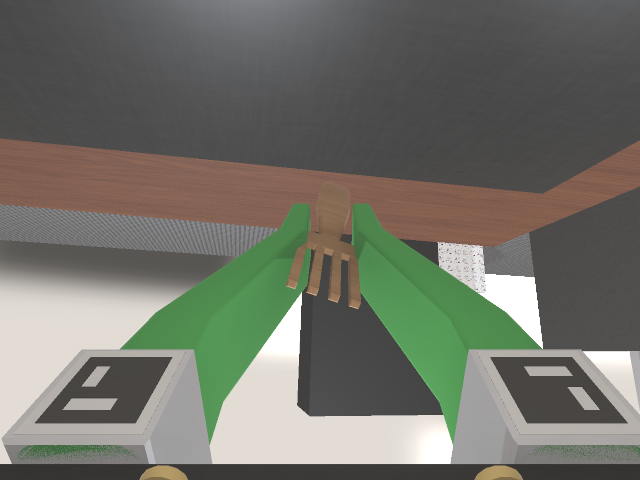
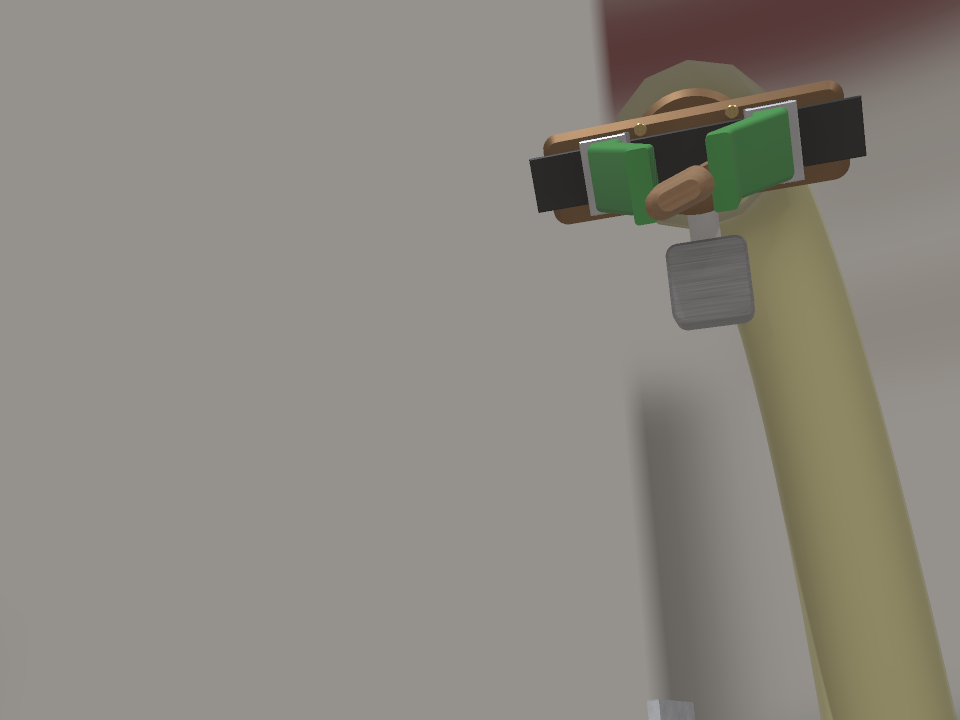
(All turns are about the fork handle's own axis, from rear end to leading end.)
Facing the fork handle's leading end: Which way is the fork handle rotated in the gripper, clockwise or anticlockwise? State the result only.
anticlockwise

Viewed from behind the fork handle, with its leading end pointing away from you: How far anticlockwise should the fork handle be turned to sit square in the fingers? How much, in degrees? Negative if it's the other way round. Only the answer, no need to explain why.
+18.8

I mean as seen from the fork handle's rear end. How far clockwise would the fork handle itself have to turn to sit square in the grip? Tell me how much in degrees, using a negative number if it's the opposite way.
-18.8

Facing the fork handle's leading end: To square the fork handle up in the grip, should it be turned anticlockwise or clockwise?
clockwise
